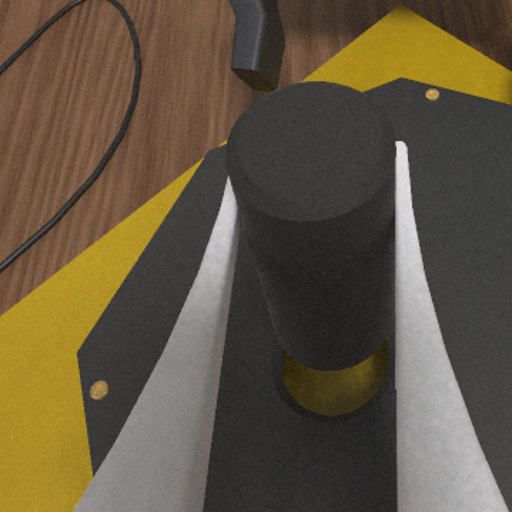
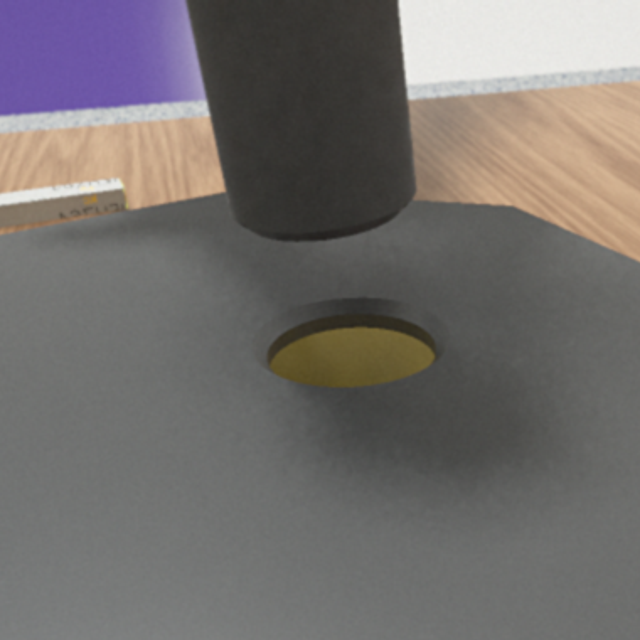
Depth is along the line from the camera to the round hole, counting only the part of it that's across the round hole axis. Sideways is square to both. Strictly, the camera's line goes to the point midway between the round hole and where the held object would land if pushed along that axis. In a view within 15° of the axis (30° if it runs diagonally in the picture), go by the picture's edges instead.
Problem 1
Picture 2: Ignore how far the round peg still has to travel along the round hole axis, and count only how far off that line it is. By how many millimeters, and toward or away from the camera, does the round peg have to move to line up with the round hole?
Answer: 1.5 mm away from the camera.
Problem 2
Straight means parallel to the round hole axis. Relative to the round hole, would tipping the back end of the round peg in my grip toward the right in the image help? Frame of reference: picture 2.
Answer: Yes
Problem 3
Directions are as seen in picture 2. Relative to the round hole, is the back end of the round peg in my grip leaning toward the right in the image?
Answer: No
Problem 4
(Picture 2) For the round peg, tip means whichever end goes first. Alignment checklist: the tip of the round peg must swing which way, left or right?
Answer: left
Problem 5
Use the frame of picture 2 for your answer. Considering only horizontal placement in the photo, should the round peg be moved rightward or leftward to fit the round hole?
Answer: It should be moved rightward.
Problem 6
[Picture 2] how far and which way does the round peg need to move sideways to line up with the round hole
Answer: 2.4 mm right
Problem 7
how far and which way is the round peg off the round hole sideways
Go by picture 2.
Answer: 2.4 mm left
